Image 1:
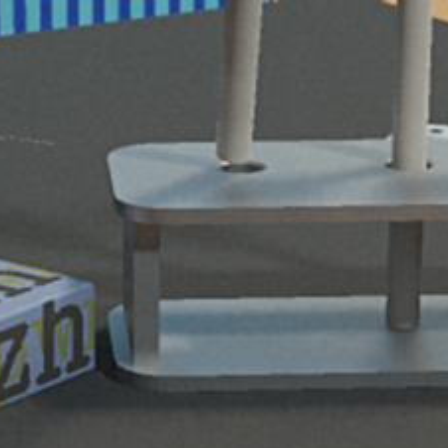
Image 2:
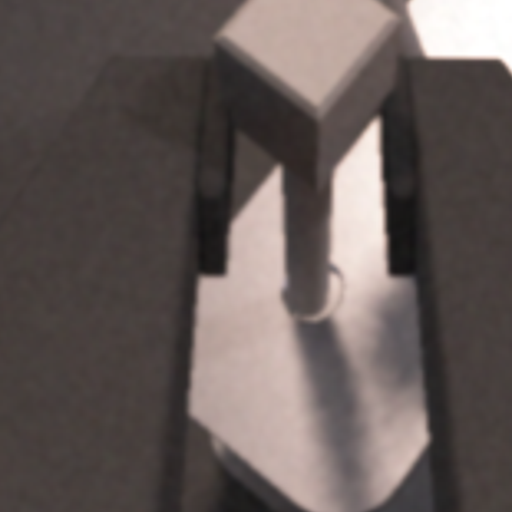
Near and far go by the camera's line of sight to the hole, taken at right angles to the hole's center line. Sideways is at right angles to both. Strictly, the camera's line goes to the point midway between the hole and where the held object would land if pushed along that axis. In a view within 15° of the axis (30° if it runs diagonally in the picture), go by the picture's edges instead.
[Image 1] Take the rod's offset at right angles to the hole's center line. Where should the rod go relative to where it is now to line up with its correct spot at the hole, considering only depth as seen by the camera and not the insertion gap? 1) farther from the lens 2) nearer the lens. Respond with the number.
1
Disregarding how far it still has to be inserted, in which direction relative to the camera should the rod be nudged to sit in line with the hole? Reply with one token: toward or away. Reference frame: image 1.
away
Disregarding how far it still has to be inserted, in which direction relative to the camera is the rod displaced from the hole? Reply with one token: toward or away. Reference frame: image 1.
toward
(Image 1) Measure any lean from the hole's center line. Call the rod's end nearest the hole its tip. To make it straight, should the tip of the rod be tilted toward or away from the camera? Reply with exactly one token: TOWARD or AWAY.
TOWARD
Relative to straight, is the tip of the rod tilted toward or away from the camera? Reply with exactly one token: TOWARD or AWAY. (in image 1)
AWAY
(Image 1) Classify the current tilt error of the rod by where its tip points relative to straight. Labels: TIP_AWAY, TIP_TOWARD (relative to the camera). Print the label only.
TIP_AWAY
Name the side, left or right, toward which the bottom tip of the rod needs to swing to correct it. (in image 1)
right
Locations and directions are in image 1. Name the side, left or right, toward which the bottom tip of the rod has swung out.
left
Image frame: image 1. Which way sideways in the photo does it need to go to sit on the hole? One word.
right
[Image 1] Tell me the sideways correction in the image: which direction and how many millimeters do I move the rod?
Right, 1 mm
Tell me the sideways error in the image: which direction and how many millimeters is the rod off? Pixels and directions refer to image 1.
Left, 1 mm
